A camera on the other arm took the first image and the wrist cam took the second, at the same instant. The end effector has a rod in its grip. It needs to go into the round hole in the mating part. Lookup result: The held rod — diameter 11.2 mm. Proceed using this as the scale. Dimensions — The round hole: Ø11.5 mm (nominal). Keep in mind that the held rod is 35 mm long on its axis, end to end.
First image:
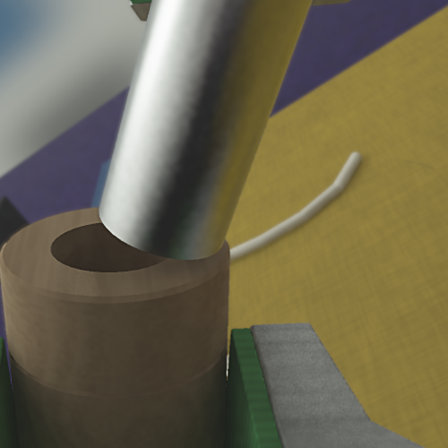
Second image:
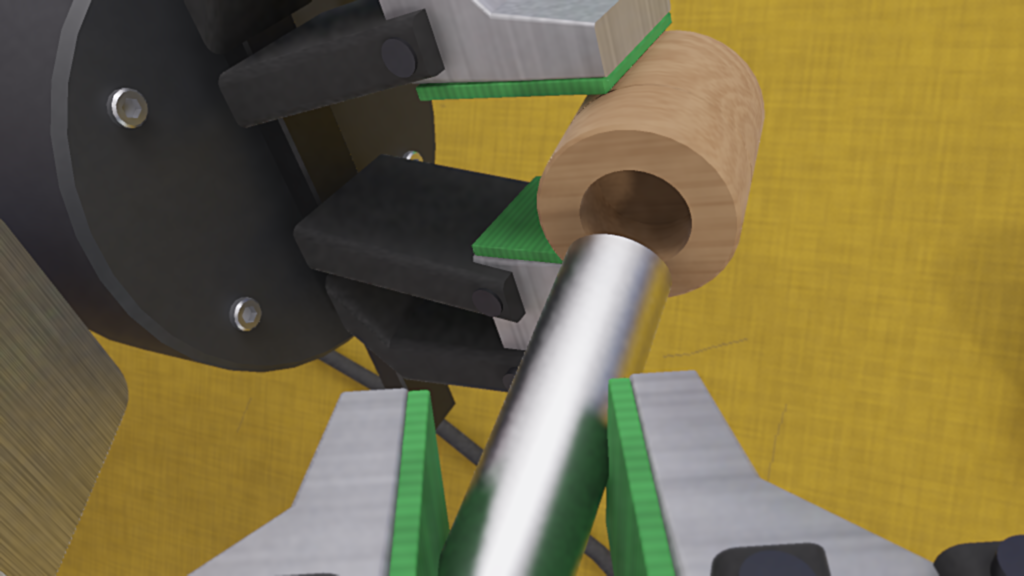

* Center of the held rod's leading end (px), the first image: (161, 223)
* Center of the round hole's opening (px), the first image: (113, 244)
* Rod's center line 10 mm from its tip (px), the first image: (194, 117)
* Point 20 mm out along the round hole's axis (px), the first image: (104, 15)
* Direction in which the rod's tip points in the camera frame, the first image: [-0.22, 0.83, 0.51]
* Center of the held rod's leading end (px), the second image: (618, 269)
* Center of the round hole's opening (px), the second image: (634, 219)
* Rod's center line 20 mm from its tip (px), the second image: (553, 443)
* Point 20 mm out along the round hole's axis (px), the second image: (584, 351)
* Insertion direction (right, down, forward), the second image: [0.32, -0.61, 0.73]
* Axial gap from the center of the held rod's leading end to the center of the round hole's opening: 2.7 mm
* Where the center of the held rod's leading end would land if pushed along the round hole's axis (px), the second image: (624, 254)
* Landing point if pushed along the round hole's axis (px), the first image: (161, 251)
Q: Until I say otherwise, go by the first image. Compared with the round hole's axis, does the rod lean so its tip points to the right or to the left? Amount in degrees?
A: Left, 15.5 deg
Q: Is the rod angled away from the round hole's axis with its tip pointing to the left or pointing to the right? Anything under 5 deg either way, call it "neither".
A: Left
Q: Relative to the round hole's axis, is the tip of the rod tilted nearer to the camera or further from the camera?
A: Further
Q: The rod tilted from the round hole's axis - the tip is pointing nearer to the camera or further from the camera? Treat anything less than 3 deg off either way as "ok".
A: Further
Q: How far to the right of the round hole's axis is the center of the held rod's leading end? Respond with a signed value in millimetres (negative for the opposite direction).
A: 4.3
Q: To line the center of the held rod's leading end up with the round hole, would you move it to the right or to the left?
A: Left
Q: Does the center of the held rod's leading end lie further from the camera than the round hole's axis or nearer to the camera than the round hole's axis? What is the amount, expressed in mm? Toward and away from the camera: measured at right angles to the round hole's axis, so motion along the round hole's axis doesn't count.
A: Nearer, 1.8 mm
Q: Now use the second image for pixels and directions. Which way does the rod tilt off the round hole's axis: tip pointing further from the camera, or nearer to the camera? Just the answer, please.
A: Nearer
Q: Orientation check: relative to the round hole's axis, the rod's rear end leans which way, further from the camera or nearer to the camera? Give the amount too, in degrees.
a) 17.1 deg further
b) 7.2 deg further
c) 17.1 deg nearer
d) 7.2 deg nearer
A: a
